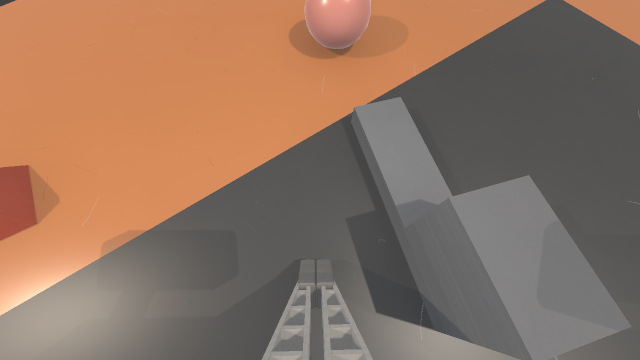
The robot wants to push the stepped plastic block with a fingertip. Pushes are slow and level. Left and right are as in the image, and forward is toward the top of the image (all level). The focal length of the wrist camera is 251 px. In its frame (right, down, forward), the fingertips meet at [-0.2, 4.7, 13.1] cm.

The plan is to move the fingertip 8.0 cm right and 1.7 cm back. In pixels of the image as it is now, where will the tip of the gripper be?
[475, 306]

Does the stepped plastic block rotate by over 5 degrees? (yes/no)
yes

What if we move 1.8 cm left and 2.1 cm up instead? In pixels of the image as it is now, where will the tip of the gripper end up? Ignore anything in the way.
[275, 266]

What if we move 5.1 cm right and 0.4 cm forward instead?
[411, 261]
